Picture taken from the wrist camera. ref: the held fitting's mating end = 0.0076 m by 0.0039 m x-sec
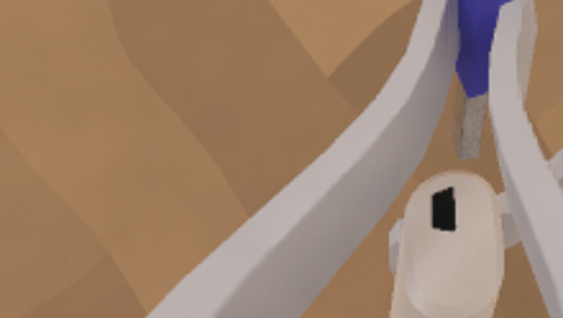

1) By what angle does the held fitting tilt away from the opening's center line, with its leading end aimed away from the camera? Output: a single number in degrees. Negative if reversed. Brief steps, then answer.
Leading end at (463, 144)
30 mm back along its center line: (480, 17)
If it were straight, that would be at (483, 43)
The difference has a component of 27.6 px further from the camera
At about 4.91 px/mm, that's 27.6 / 4.91 = 5.6 mm
Its tail end leans asin(5.6 / 30) = 11° that way, so its leading end points nearer to the camera
Answer: -11

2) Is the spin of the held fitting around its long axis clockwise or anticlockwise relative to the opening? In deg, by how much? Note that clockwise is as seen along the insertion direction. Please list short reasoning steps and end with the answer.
Across its leading end, its midline runs from (453, 148) to (473, 141)
Matched to the opening, that would run from (452, 146) to (473, 143)
So it's rolled about 14° anticlockwise
Answer: 14 degrees anticlockwise

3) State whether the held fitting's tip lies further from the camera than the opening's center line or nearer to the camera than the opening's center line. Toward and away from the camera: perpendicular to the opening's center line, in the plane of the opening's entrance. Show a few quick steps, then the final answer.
Leading end at (463, 144), opening at (443, 209)
Gap along the axis ≈ 4.5 mm
Pushed straight in, it lands at (460, 158)
Its miss has a component of 53.3 px further from the camera
Scale that way ≈ 5.48 px/mm
Offset = 53.3 / 5.48 = 9.7 mm
Answer: Further
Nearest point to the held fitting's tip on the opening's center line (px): (445, 196)
